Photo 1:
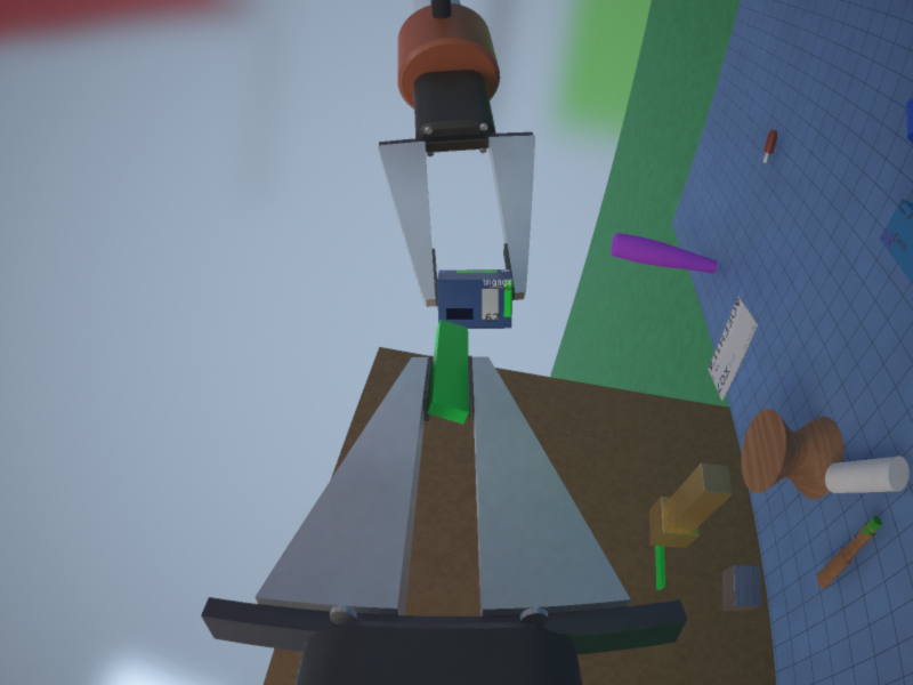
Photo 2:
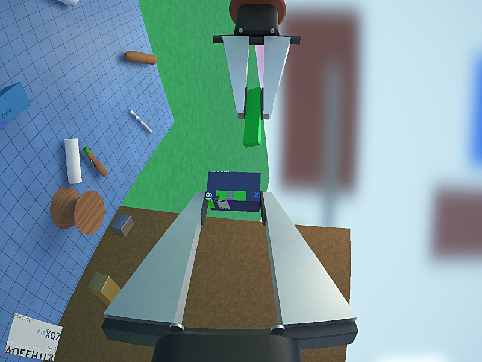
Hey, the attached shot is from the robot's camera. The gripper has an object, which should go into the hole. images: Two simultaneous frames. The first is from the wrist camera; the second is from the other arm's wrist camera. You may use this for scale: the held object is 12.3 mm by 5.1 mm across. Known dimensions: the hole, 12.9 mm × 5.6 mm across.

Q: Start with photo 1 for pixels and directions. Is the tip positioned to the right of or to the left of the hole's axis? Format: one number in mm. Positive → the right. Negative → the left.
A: -3.2
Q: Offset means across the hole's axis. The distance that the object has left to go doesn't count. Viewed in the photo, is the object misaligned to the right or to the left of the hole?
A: Left
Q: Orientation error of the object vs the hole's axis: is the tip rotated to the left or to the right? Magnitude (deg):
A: 0 deg
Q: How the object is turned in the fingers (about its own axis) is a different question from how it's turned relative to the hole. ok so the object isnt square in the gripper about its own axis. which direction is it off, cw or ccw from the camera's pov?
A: cw
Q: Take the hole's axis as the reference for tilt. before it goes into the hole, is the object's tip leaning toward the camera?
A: yes
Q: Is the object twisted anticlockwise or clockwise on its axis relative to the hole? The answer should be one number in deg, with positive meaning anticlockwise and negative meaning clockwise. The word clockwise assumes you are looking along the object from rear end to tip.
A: -20
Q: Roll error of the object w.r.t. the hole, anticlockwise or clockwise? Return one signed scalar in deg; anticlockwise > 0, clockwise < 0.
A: -20
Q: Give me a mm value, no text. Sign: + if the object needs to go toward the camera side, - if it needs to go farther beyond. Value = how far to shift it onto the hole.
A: -3.0
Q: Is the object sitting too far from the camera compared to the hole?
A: No
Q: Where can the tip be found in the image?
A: (452, 328)
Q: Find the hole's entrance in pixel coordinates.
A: (459, 313)
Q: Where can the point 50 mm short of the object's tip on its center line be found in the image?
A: (449, 393)
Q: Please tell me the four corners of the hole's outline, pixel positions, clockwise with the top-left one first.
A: (446, 308), (473, 308), (473, 319), (446, 319)
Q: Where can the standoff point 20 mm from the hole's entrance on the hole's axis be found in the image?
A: (459, 328)
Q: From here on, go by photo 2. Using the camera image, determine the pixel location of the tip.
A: (251, 144)
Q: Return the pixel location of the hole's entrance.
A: (246, 181)
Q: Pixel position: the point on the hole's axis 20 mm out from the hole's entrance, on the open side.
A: (247, 156)
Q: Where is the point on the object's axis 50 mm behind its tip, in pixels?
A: (254, 99)
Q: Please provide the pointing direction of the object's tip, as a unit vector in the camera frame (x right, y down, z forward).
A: [-0.07, 0.88, -0.48]
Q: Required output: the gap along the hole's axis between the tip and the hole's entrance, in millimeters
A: 28.8 mm
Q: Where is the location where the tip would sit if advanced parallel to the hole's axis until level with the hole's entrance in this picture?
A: (250, 179)
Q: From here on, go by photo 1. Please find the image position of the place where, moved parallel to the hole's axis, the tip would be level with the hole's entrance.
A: (453, 307)
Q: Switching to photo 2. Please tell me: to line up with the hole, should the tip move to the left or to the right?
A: left
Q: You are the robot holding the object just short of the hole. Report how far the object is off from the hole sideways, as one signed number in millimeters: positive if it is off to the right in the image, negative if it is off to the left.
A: +2.9 mm
